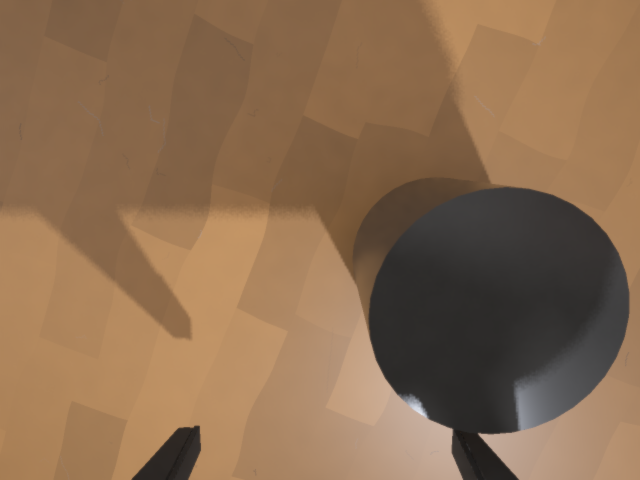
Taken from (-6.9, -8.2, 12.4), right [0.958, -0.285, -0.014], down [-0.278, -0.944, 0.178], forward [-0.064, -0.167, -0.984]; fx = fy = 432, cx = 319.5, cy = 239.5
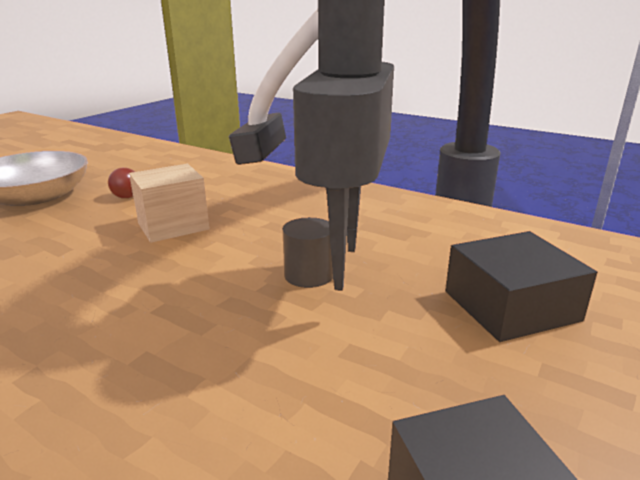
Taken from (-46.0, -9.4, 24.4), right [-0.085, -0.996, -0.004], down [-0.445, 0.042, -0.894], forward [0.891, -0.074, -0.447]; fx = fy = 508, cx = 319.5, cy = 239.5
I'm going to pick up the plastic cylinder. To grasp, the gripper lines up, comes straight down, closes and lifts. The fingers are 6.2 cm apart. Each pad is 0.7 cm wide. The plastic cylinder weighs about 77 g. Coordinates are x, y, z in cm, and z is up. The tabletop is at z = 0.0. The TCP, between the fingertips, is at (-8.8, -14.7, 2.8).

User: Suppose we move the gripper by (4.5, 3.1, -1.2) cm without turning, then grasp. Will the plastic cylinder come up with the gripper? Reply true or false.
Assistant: true
